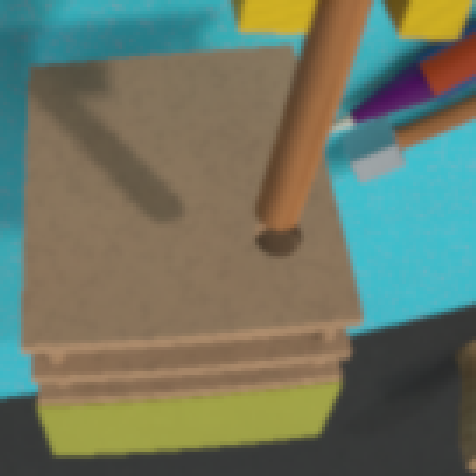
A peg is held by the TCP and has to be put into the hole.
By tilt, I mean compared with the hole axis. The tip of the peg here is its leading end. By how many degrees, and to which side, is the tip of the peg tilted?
7° to the left
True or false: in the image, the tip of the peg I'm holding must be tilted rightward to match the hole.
True
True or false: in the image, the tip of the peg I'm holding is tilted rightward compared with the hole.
False
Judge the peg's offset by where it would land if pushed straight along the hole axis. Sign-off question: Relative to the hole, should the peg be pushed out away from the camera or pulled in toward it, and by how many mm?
Out away from the camera, 13.3 mm
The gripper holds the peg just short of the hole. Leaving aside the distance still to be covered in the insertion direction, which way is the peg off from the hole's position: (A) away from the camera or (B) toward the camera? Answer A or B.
B
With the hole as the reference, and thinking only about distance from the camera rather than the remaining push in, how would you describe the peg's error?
Closer to the camera than the target
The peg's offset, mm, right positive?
-1.3 mm
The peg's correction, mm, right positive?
1.3 mm
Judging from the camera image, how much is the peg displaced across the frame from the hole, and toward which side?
1.3 mm toward the left
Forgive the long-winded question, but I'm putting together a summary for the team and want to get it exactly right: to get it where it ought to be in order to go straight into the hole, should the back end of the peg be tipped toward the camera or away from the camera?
Toward
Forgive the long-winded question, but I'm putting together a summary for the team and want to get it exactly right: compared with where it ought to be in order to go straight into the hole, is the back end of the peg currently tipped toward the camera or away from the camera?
Away
